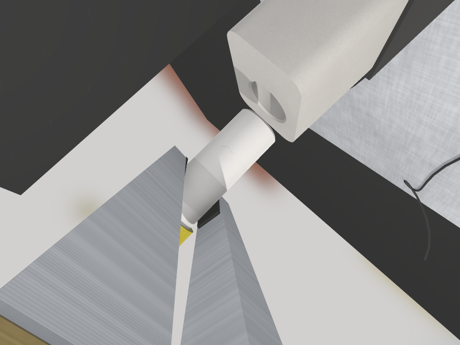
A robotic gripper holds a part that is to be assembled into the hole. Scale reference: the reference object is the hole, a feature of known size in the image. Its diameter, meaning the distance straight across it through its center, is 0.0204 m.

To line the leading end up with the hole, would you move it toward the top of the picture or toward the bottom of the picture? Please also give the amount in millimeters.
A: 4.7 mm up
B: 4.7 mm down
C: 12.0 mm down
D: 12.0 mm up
A
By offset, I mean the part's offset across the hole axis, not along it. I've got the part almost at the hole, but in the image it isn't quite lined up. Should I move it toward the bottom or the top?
top
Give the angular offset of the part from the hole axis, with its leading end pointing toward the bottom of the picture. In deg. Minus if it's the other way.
-2.4
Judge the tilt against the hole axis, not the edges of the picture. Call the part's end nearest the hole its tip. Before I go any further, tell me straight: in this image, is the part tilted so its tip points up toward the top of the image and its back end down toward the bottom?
Yes
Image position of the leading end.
(259, 124)
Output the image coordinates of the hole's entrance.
(266, 102)
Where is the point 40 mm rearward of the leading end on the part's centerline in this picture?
(191, 193)
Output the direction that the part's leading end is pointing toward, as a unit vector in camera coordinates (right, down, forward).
[0.70, -0.71, 0.09]
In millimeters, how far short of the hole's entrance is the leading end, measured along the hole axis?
8.5 mm
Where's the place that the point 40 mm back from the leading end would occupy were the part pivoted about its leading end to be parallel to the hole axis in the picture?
(188, 190)
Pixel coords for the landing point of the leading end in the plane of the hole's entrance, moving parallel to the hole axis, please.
(274, 110)
